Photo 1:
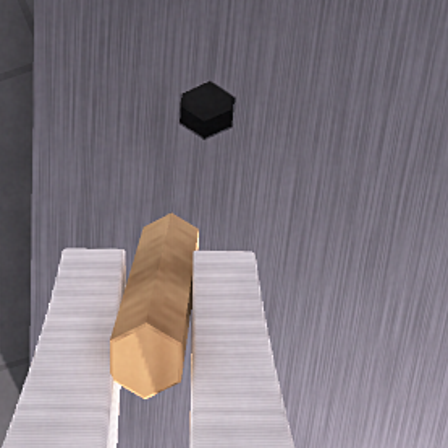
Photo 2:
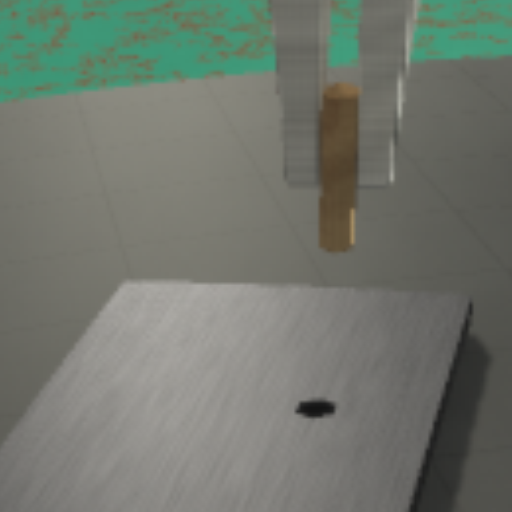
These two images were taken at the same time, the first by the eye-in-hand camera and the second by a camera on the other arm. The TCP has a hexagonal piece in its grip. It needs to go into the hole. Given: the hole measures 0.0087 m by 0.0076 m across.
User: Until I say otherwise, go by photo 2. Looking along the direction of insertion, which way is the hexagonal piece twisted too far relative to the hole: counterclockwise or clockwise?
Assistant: counterclockwise

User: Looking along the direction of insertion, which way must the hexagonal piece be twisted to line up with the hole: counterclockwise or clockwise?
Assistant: clockwise

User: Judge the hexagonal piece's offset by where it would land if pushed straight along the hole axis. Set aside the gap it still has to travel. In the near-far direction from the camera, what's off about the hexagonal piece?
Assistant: It's too far from the camera.

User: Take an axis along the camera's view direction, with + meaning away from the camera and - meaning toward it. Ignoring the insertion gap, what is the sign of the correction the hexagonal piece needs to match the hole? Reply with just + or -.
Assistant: -

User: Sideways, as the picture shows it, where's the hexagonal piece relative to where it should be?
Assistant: Too far right

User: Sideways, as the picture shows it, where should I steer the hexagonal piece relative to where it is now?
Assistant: Further left

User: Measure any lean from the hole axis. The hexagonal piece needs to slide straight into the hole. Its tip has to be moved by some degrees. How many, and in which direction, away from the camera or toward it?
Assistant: 10 degrees, toward the camera.

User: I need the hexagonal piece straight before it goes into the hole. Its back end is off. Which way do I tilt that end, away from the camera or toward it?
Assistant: Away from the camera.
